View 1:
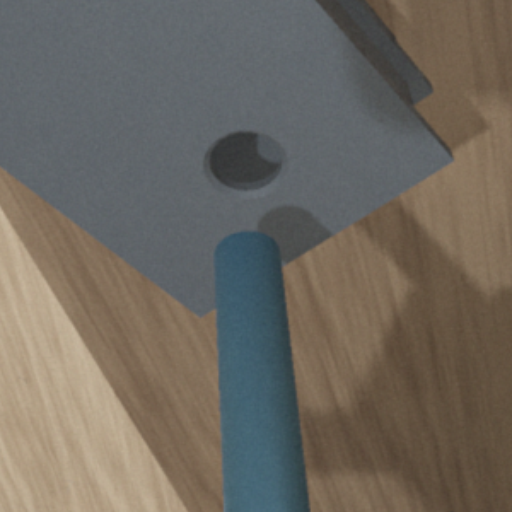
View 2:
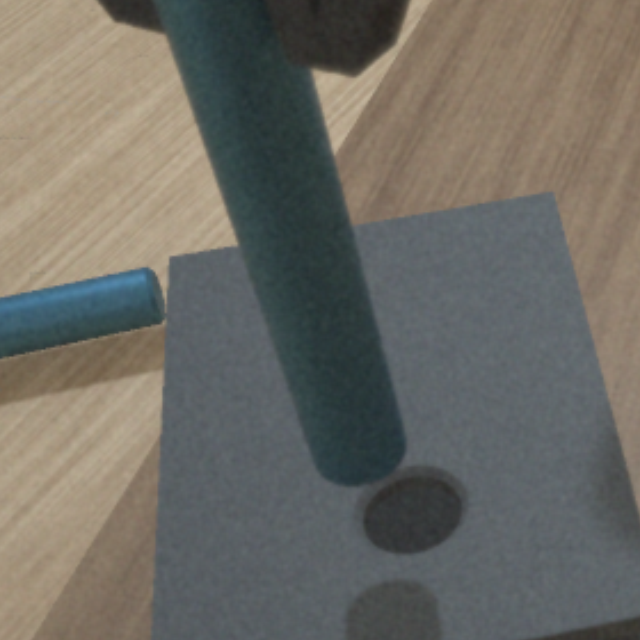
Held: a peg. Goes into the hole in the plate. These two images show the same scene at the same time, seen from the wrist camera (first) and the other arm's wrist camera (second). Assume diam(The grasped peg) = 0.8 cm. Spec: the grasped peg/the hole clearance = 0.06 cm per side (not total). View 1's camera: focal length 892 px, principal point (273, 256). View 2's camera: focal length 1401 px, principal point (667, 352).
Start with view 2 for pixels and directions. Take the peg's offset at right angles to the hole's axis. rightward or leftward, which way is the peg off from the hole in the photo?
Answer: leftward
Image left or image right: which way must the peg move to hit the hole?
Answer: Image right
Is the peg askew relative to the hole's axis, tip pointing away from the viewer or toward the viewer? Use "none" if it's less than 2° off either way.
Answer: away
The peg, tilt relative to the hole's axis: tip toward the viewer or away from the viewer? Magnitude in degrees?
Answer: away, 3.6°
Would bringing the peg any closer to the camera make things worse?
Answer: Yes
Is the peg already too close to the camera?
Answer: Yes
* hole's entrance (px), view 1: (245, 165)
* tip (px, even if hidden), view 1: (246, 251)
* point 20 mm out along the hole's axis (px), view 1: (247, 275)
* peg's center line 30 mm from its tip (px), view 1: (264, 471)
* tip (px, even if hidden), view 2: (361, 453)
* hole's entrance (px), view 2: (411, 509)
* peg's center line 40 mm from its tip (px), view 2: (246, 71)
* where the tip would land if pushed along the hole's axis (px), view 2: (387, 538)
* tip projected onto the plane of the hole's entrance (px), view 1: (245, 189)
